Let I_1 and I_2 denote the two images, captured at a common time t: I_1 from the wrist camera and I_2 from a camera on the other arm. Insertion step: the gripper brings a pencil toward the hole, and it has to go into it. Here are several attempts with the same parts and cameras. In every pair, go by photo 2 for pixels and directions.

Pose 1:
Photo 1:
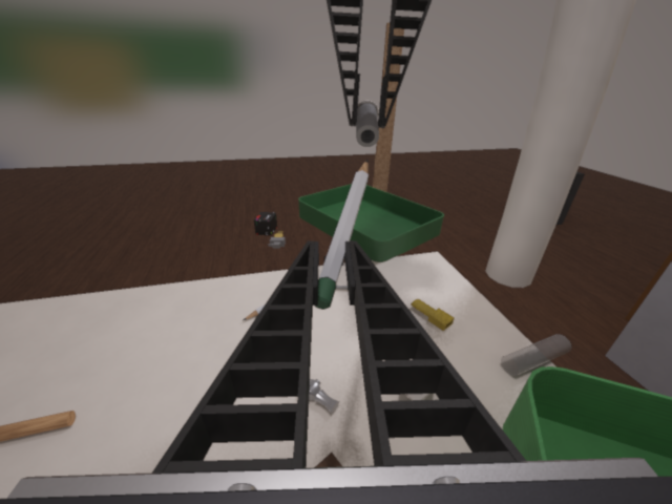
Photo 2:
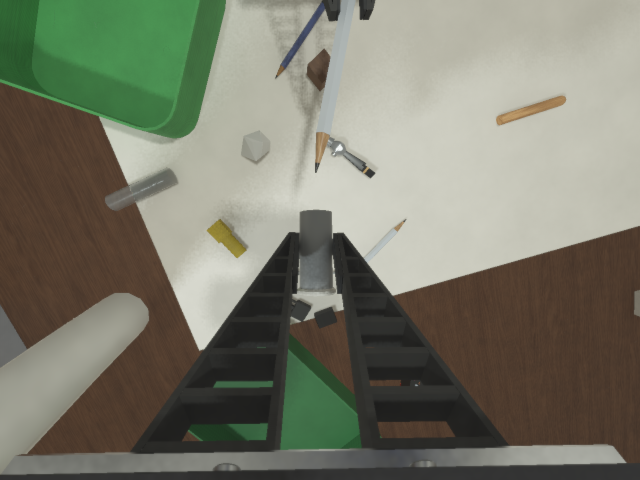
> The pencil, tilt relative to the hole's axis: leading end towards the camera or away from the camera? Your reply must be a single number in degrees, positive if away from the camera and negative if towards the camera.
0.4

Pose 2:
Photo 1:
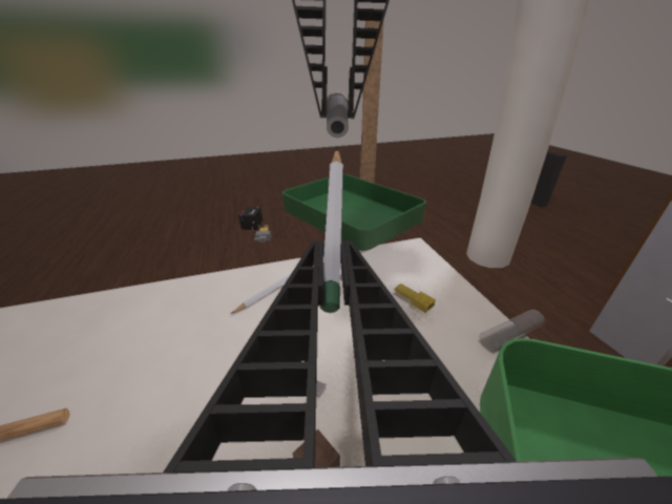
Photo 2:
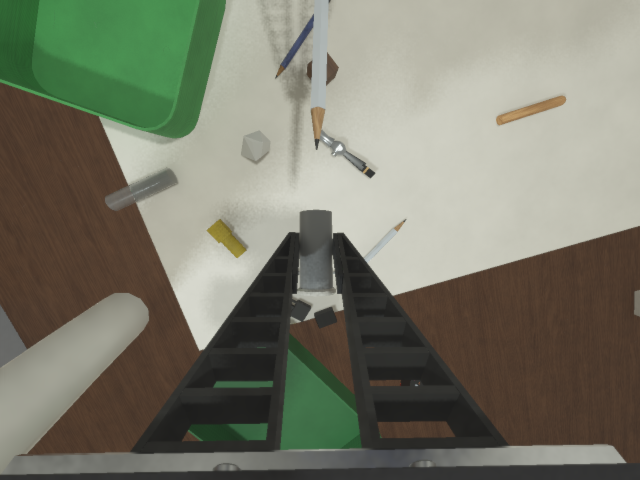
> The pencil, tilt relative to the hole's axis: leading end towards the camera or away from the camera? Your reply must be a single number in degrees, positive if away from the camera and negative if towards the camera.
-2.3

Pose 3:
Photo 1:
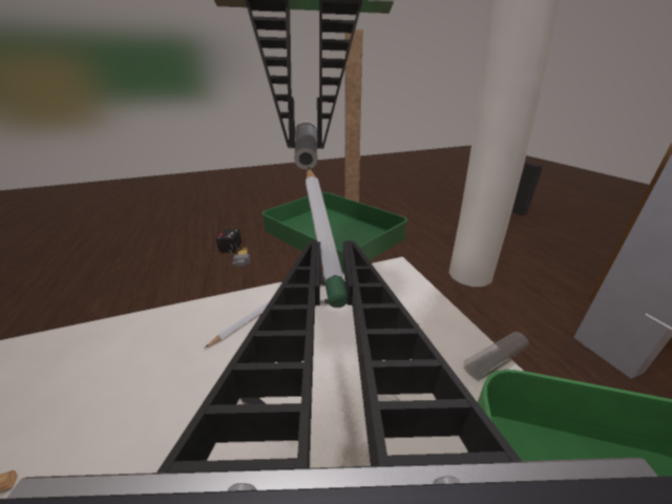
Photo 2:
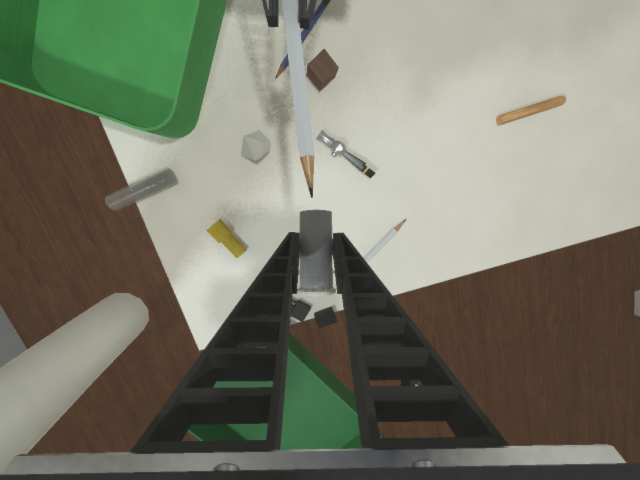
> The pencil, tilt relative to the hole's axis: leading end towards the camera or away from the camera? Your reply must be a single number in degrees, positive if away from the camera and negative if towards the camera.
4.8

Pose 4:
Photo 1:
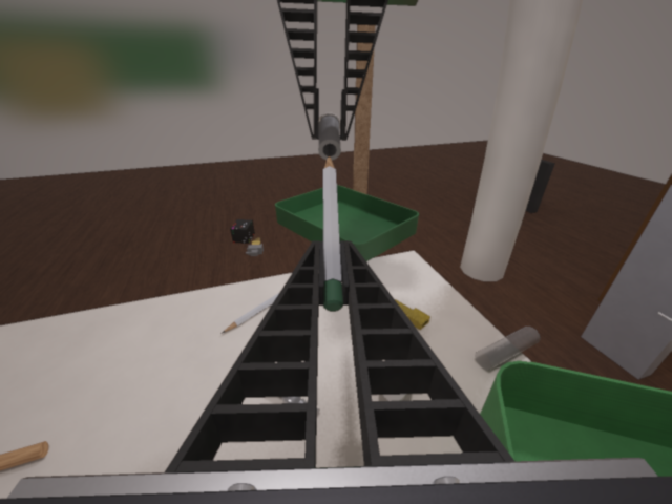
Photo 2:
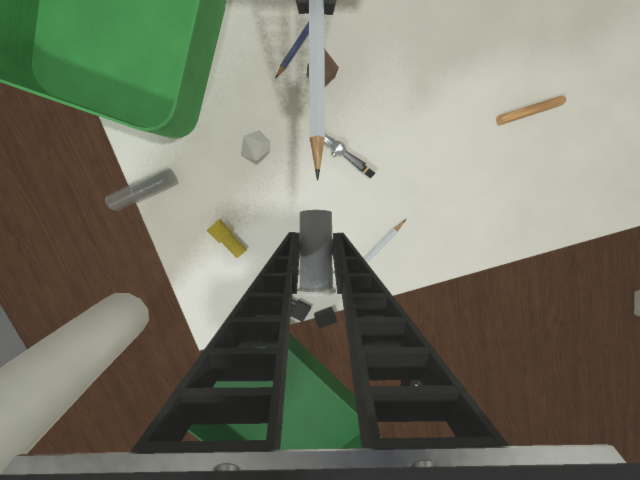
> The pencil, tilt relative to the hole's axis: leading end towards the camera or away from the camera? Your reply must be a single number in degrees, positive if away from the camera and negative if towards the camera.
0.0

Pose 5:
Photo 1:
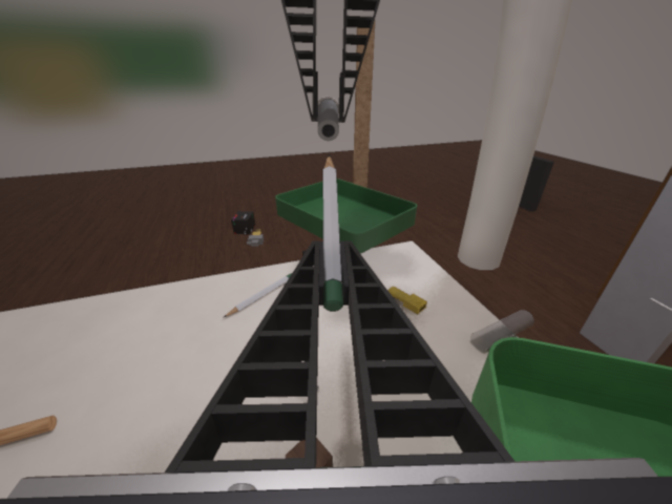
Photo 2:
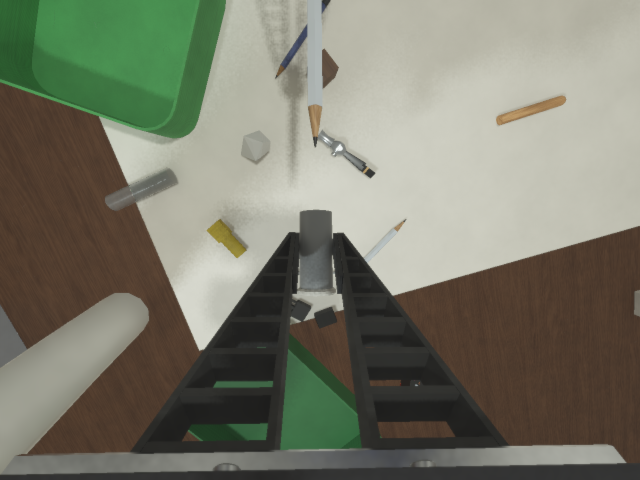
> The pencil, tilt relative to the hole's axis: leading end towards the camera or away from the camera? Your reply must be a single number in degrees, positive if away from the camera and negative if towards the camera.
0.0

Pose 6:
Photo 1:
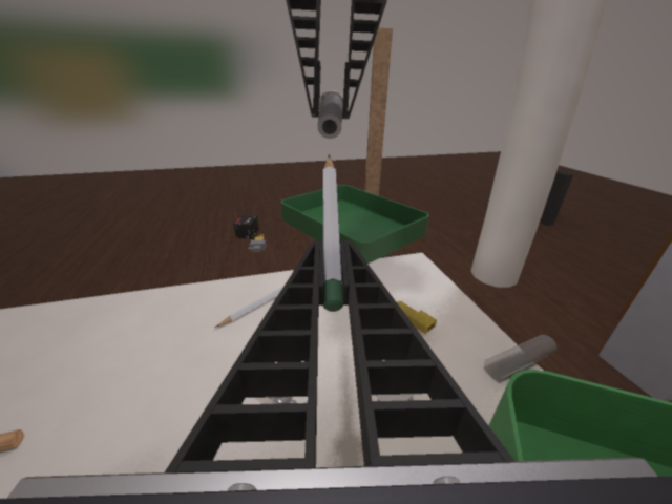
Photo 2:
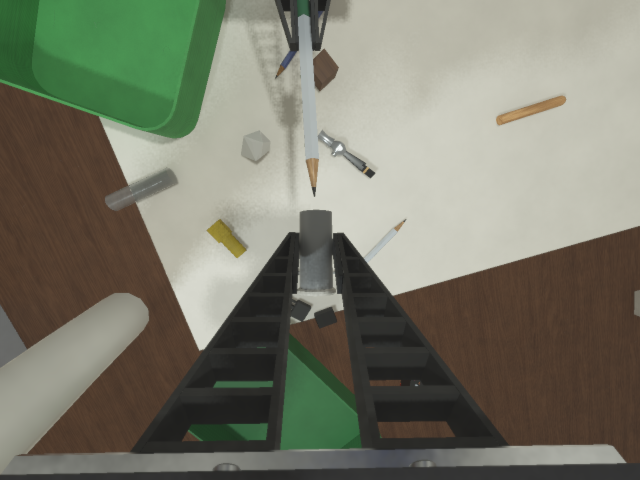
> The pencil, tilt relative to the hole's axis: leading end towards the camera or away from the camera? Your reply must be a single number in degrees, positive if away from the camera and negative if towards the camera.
-1.2
